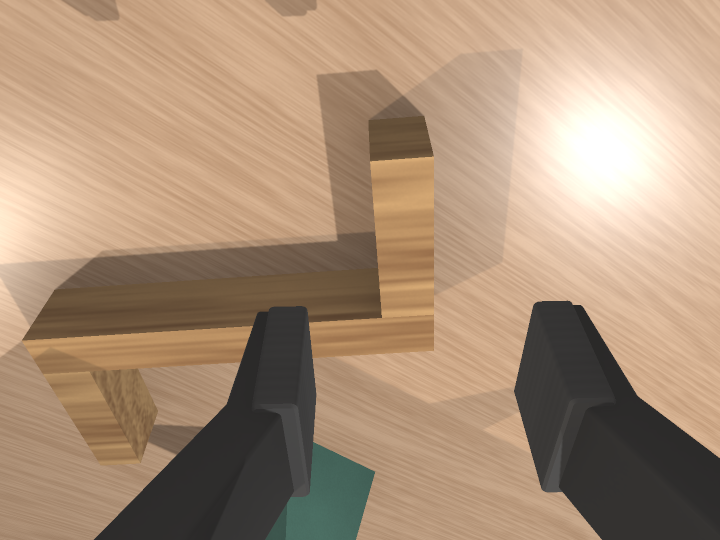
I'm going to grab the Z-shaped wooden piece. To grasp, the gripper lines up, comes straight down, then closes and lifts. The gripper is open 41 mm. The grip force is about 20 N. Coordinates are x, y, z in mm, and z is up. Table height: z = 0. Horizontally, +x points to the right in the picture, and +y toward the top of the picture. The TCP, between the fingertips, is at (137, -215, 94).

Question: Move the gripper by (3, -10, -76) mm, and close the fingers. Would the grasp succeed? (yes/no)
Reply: yes

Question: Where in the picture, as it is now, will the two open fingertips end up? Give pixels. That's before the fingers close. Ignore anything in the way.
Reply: (336, 196) and (468, 193)

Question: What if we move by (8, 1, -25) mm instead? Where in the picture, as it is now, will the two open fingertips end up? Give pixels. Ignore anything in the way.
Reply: (352, 270) and (532, 266)

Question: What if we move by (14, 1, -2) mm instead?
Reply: (383, 340) and (591, 336)

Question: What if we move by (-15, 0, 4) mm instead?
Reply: (232, 368) and (448, 364)

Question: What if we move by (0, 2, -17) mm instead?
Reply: (316, 287) and (505, 283)
